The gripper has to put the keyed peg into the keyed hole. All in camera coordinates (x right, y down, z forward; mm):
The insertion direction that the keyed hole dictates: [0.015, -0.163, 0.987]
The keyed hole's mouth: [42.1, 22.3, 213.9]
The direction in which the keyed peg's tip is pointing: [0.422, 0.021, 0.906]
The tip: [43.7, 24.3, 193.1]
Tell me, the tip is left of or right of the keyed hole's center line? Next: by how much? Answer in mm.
2 mm right
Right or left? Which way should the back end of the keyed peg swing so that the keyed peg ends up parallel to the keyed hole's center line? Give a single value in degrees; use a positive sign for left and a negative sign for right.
-24
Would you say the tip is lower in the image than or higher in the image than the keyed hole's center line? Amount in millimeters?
1 mm higher
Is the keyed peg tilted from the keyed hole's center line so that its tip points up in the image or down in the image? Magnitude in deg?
10° down
